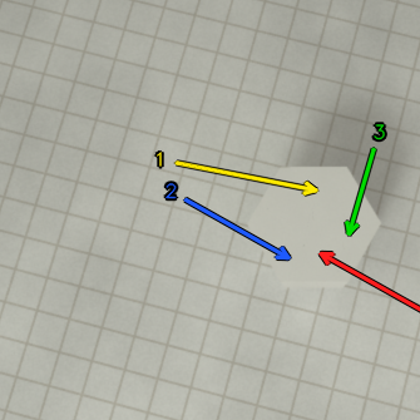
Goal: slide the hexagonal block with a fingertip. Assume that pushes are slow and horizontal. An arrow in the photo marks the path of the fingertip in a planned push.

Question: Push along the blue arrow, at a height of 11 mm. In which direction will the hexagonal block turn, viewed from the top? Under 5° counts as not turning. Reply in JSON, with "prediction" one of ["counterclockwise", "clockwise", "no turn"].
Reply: {"prediction": "counterclockwise"}
